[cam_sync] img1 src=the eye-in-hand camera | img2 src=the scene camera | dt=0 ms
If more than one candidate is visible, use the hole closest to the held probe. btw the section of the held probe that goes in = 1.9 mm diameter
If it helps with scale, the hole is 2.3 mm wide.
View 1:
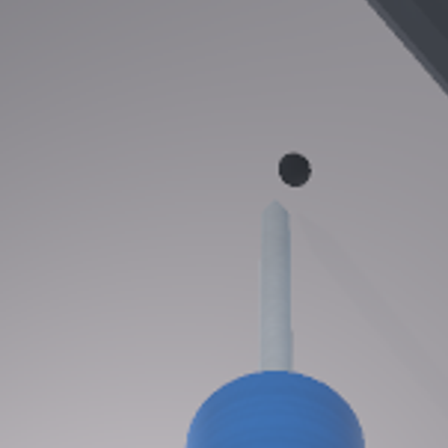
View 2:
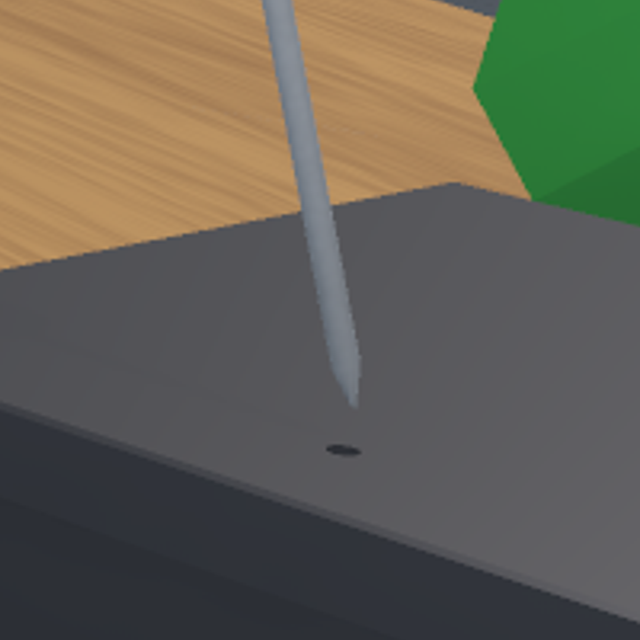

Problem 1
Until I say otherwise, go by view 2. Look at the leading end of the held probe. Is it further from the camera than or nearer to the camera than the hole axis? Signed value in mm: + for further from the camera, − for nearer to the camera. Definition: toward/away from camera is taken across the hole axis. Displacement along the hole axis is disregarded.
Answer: 1.6
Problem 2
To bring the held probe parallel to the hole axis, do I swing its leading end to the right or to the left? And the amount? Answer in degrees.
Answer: left, 16°
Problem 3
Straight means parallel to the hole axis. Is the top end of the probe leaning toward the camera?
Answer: No
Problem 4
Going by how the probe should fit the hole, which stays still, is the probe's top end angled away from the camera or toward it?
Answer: The top end is angled 3 degrees away from the camera.
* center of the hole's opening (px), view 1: (294, 170)
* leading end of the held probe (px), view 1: (275, 201)
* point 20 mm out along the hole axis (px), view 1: (205, 262)
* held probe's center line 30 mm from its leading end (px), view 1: (275, 417)
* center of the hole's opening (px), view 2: (343, 450)
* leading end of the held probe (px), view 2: (354, 408)
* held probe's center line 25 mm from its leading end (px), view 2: (283, 35)
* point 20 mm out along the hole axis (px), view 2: (376, 152)
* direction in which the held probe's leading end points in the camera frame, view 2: [0.21, 0.96, 0.17]
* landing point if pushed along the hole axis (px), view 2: (350, 444)
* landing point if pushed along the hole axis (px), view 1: (285, 191)
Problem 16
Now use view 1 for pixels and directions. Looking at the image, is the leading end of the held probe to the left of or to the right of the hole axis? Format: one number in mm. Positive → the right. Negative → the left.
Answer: -0.6
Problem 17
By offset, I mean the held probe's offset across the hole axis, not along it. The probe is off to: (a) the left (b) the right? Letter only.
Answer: a
